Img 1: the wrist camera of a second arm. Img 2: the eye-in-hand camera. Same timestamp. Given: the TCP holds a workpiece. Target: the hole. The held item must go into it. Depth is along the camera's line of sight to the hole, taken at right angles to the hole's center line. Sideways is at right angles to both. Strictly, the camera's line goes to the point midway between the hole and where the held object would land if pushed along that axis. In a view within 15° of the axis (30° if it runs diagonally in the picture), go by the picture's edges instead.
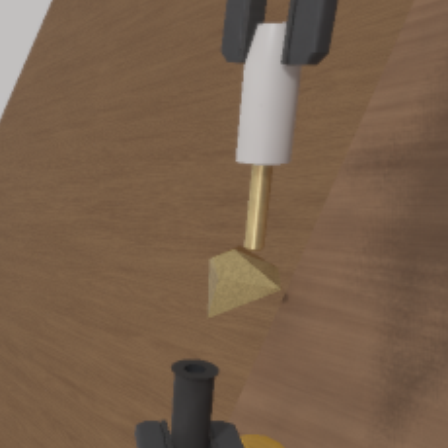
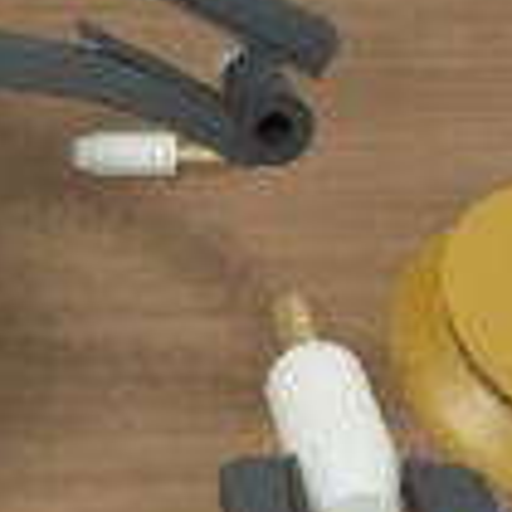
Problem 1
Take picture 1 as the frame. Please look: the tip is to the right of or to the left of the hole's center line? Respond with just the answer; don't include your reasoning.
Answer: Right
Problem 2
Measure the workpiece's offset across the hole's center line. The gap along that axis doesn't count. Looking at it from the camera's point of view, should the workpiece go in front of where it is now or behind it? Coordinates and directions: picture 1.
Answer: front
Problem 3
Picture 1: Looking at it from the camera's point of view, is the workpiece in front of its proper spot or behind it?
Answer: behind
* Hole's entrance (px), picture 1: [194, 369]
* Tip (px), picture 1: [254, 249]
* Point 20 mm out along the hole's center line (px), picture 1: [201, 280]
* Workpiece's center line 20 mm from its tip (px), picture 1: [264, 150]
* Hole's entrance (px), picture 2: [274, 129]
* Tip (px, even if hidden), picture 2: [287, 306]
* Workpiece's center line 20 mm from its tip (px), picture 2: [318, 395]
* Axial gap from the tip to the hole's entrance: 25.4 mm
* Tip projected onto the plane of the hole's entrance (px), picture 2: [256, 215]
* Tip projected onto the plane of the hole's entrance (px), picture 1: [242, 360]
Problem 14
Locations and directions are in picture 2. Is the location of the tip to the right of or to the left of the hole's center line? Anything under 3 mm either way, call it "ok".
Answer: Left
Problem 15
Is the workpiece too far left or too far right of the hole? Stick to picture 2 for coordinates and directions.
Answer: left
